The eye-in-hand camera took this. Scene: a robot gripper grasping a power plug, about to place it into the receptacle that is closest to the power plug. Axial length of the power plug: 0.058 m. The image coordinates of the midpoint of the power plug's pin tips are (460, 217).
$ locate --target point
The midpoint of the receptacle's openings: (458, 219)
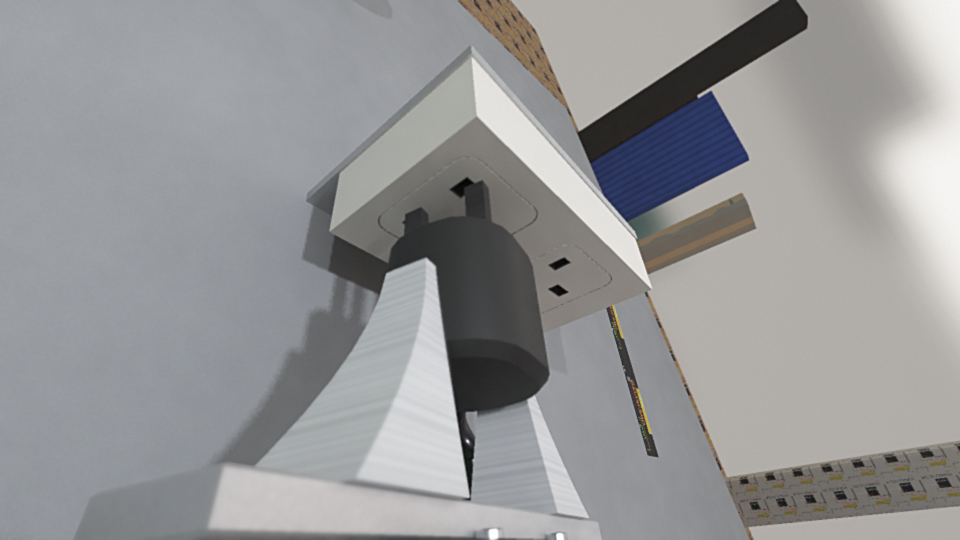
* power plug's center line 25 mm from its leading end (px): (463, 280)
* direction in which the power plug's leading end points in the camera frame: [-0.07, -0.83, 0.56]
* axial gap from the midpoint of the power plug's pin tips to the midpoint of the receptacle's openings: 1.6 mm
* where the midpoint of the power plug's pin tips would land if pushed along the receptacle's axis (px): (460, 214)
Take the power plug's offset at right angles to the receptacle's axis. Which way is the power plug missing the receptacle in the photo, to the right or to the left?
It's missing it to the right.
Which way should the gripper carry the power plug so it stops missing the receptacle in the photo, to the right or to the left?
It should carry it to the left.
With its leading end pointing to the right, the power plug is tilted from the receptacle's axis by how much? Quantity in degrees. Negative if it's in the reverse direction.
0
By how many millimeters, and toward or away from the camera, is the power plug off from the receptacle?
2.5 mm toward the camera.
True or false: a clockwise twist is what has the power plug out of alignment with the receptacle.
True
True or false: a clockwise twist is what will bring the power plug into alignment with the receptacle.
False
